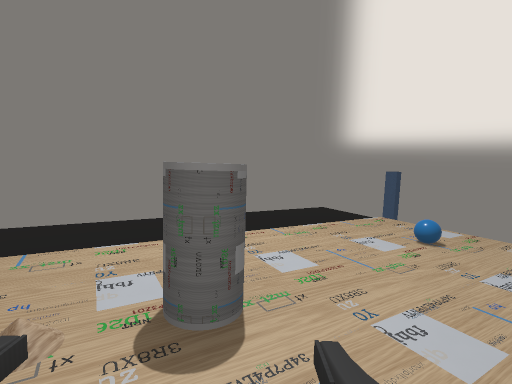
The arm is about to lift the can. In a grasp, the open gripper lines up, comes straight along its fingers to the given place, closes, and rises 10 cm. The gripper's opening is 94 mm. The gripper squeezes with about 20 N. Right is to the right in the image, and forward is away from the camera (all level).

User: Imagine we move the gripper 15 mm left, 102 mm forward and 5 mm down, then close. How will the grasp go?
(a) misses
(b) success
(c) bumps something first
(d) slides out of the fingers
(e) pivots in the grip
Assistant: a
